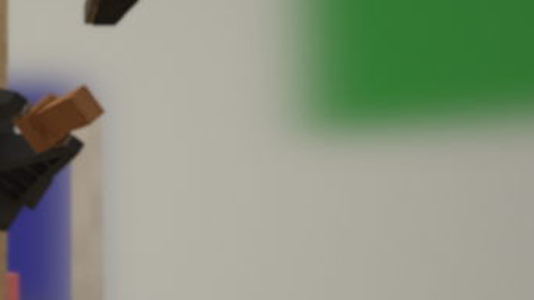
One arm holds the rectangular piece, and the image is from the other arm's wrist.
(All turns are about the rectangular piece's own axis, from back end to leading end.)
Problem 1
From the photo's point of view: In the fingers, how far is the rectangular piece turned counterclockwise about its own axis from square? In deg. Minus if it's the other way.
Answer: -16
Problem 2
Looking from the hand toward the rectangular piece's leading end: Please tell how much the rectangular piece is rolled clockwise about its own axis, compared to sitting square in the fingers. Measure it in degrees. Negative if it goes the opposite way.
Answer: -16
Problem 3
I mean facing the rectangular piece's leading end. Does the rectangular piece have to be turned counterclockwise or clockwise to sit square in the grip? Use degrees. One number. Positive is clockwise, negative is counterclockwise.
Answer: -16
